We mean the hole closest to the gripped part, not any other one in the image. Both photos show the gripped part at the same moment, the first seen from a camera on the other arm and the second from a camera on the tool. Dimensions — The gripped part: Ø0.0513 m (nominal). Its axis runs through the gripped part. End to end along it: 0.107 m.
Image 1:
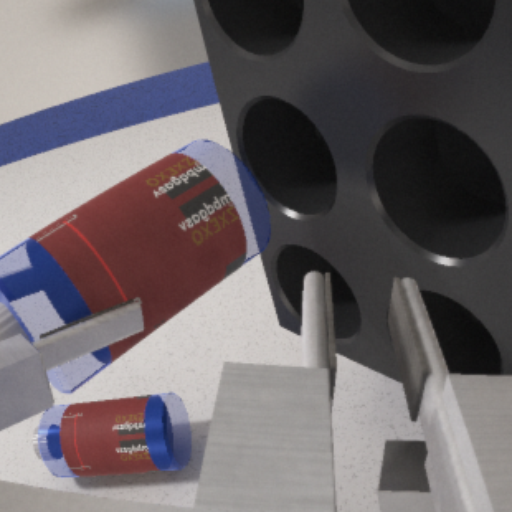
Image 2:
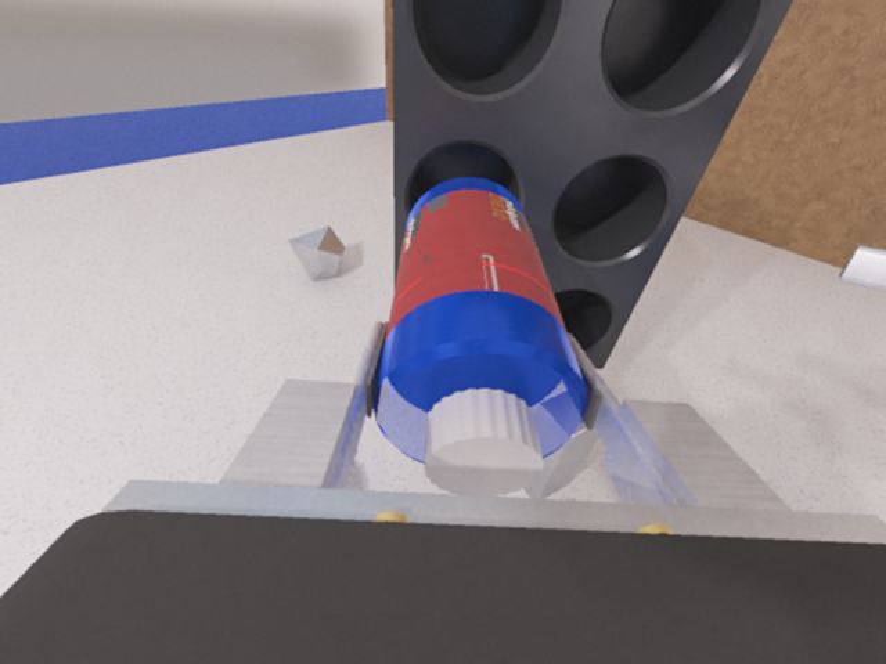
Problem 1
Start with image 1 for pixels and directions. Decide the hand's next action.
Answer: It's lined up and straight, so guide it straight in.
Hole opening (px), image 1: (283, 160)
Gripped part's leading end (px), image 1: (227, 196)
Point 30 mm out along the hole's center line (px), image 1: (231, 192)
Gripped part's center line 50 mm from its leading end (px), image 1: (125, 262)
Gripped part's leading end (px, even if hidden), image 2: (466, 236)
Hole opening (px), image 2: (464, 204)
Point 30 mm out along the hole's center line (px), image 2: (466, 232)
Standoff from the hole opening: 33 mm
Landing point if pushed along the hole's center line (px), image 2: (463, 205)
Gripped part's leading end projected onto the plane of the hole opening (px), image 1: (284, 161)
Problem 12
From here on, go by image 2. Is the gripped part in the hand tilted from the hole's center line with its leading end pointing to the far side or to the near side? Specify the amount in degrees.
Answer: 0°
